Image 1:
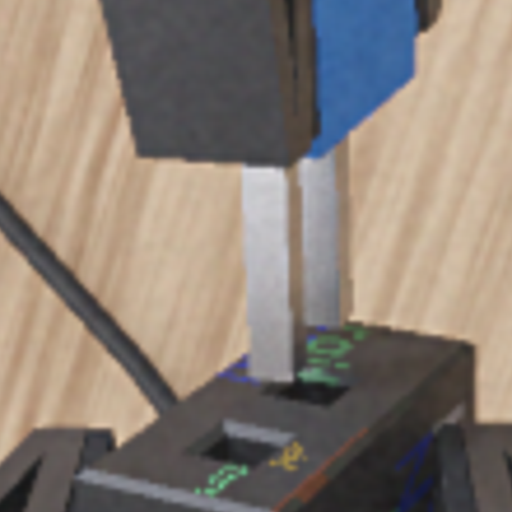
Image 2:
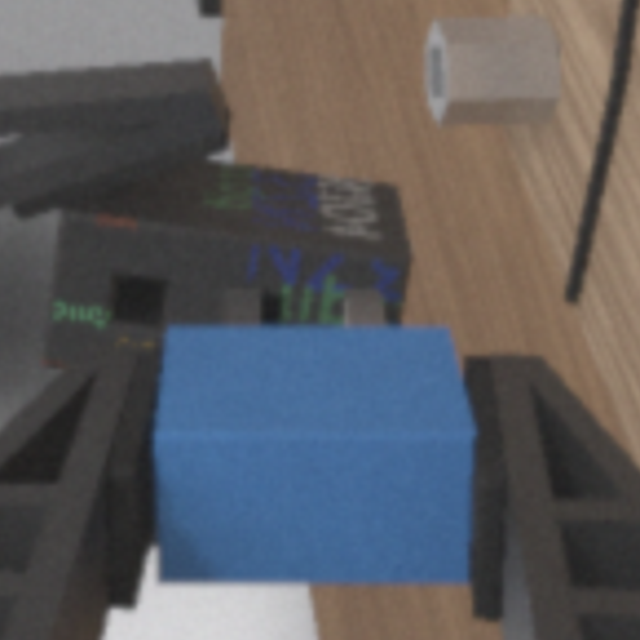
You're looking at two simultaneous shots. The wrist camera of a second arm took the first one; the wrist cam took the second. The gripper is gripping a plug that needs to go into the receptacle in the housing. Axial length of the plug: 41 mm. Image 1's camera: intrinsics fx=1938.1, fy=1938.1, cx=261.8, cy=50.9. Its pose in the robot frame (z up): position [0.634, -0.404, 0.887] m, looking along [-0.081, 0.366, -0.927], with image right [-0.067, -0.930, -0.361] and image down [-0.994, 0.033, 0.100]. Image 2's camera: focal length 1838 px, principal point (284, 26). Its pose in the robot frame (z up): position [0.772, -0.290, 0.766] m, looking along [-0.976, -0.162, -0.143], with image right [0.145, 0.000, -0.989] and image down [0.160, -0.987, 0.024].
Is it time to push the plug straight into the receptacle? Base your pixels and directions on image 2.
No. Turn the plug 7.9° clockwise, as seen from its back end. Move the plug 10.4 mm left and 1.6 mm away from the camera. Then slide it straight in.

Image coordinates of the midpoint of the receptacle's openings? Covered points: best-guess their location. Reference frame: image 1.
(276, 413)

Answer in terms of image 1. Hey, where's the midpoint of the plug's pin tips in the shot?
(303, 344)

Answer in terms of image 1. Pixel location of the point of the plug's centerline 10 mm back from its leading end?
(299, 230)

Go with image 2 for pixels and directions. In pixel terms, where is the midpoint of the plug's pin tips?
(301, 306)

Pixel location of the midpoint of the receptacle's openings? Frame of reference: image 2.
(198, 312)

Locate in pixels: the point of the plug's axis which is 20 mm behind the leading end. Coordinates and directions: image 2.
(307, 393)

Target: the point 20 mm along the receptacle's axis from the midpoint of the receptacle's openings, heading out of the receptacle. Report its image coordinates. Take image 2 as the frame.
(190, 402)

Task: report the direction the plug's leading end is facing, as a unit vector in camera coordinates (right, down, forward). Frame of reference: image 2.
[-0.02, -0.24, 0.97]

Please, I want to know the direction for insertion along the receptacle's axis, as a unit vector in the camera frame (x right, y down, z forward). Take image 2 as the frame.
[-0.01, -0.25, 0.97]

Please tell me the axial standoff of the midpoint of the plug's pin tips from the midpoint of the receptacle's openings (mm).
1.5 mm

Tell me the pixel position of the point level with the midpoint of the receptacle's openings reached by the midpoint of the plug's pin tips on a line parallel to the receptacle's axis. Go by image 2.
(301, 300)

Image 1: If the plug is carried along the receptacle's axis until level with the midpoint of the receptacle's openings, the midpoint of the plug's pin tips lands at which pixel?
(304, 361)
